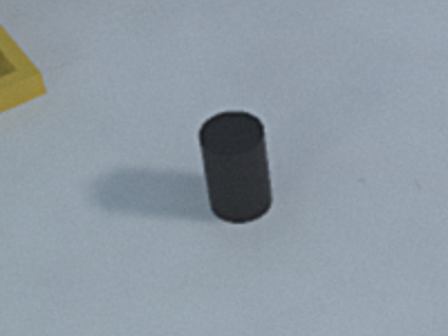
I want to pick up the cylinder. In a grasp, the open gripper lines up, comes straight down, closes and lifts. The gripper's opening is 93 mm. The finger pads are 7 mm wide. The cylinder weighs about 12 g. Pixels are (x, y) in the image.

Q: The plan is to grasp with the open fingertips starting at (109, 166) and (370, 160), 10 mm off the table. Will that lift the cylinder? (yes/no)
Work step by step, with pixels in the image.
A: Way in: clear.
The fingers overlap it by 23 mm from their tips.
Width at the pads: 21 mm
Once gripped, the pads press on it about 5° from head-on.
Weight: about 12 g
Center of mass: (236, 167), 9 mm horizontally from the middle of where it's gripped
The pads can hold that.
Answer: yes
